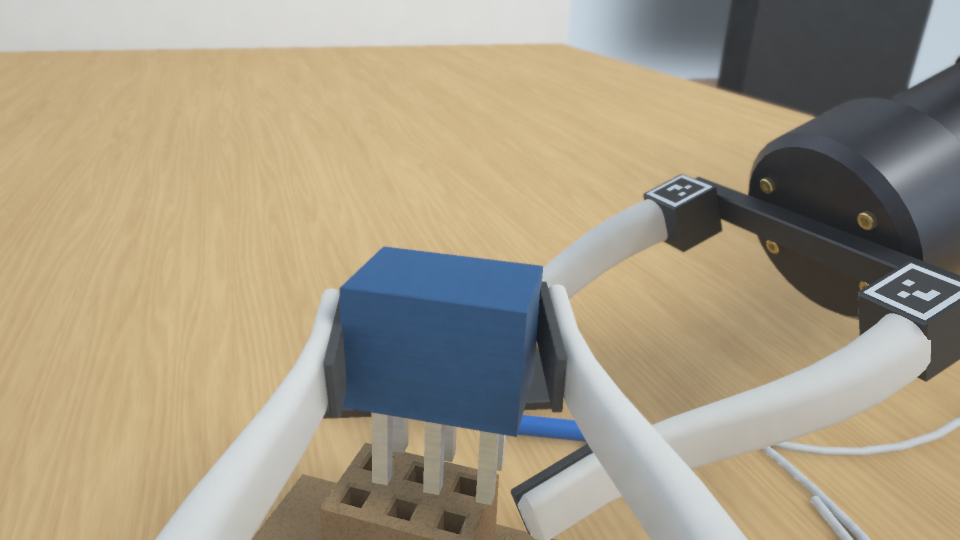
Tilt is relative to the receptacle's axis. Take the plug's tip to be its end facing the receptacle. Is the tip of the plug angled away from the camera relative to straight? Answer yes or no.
no
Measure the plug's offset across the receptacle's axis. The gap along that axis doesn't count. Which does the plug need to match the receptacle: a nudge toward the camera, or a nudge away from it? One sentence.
It needs a nudge away from the camera.
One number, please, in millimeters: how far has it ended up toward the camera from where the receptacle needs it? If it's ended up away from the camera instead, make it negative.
+2.3 mm
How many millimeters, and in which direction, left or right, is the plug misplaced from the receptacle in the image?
6.6 mm, right
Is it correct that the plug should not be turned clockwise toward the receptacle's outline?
No
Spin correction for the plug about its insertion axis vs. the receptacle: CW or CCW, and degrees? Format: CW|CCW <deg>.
CW 5
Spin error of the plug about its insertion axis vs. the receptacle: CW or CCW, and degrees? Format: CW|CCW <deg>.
CCW 5
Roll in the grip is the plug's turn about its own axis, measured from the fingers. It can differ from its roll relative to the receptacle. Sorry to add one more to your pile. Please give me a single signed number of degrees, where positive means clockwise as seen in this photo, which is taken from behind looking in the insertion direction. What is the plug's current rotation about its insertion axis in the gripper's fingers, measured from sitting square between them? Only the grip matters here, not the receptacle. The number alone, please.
15
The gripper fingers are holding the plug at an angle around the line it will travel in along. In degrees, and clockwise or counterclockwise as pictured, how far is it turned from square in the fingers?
15 degrees, clockwise
